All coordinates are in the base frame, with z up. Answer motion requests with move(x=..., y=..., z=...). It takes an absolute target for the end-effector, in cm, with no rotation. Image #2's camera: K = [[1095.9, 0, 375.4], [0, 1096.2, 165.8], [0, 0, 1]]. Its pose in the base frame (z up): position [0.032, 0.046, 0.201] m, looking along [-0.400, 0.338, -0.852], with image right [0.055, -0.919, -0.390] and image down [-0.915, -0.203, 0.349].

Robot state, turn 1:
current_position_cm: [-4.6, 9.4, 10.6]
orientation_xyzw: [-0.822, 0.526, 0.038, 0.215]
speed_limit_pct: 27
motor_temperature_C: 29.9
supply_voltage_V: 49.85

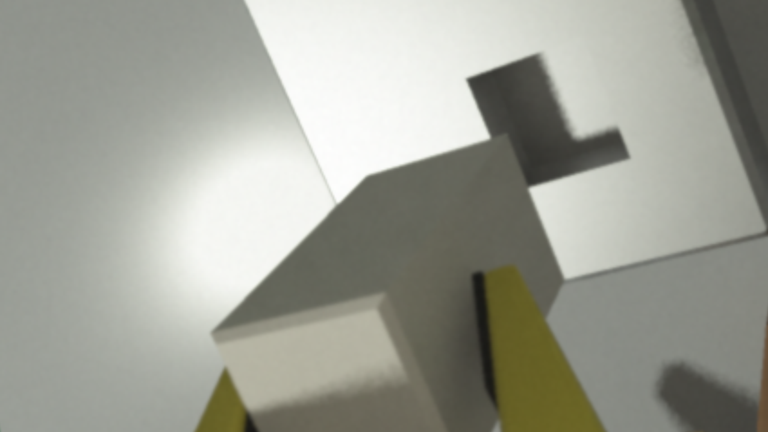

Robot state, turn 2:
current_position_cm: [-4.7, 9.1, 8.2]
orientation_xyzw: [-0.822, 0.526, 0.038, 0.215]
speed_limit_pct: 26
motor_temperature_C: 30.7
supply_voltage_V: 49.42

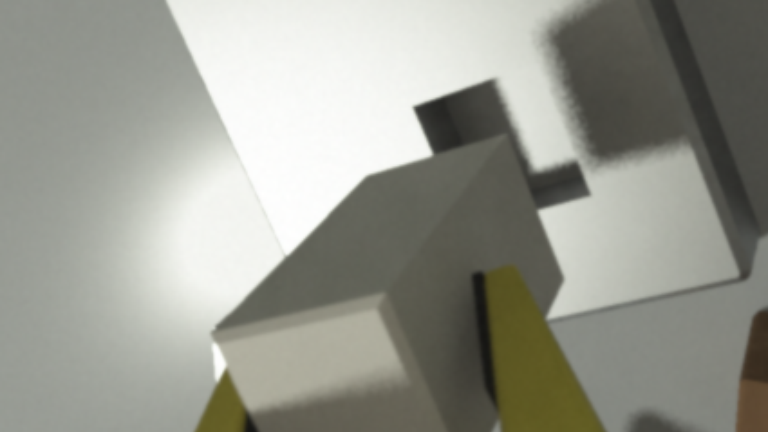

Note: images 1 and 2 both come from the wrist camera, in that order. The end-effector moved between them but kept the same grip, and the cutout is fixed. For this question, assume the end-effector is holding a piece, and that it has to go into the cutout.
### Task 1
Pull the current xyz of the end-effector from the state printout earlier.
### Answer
[-4.7, 9.1, 8.2]

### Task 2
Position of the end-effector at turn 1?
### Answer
[-4.6, 9.4, 10.6]
